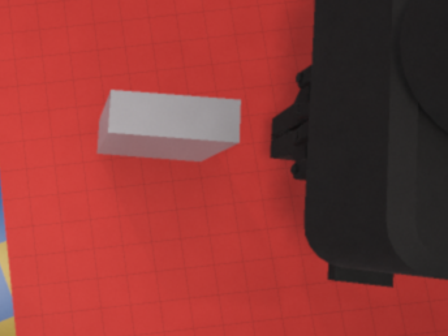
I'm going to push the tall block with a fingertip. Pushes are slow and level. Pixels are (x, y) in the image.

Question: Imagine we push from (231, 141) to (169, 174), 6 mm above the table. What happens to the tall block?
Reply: It slides, and turns clockwise by about 20° (seen from above).
